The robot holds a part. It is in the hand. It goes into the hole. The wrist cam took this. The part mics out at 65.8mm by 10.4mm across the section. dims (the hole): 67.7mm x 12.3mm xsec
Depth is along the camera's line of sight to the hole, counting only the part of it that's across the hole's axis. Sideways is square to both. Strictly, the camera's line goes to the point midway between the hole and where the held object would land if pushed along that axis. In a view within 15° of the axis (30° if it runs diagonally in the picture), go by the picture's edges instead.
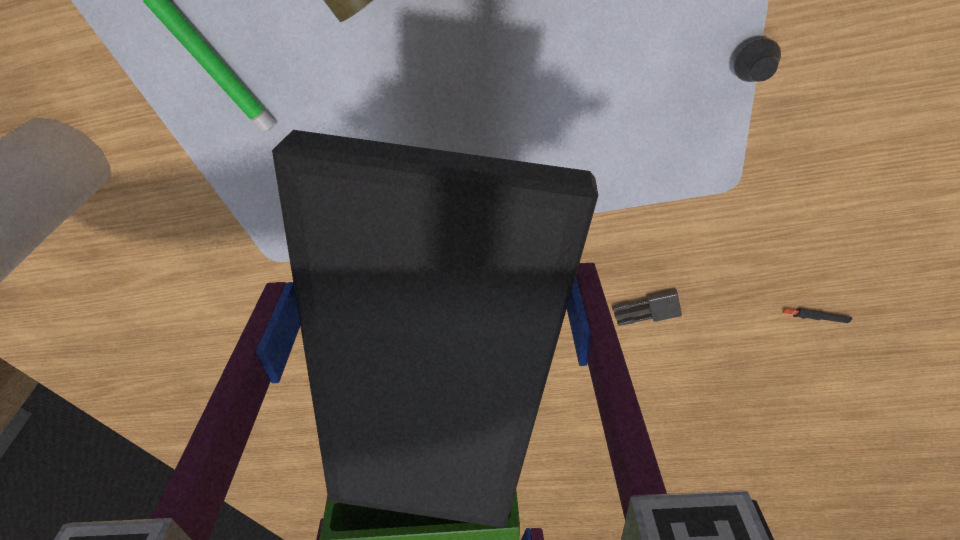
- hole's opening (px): [420, 508]
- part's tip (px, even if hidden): [418, 502]
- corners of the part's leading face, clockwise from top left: [338, 480], [503, 505], [502, 525], [332, 499]
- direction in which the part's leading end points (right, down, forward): [-0.10, 0.78, 0.61]
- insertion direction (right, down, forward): [0.04, 0.74, 0.67]
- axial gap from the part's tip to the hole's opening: 5.8 mm
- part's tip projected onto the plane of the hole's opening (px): [420, 509]
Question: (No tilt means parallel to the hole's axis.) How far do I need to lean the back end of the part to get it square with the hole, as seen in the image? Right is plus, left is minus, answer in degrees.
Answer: -9°
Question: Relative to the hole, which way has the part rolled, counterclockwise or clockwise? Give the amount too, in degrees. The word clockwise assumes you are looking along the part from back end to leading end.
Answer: clockwise, 9°
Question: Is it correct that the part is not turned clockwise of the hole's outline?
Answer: No
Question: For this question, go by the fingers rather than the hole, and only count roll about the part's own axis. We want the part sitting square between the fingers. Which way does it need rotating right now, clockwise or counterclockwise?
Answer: It needs rotating counterclockwise, by 7°.
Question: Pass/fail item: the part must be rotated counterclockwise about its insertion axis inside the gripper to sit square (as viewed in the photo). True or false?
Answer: True
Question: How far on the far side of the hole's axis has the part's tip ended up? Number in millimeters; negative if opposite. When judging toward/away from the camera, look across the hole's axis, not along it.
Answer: 0.0
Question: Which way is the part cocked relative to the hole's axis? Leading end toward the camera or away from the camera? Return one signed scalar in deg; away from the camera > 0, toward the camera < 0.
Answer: -1
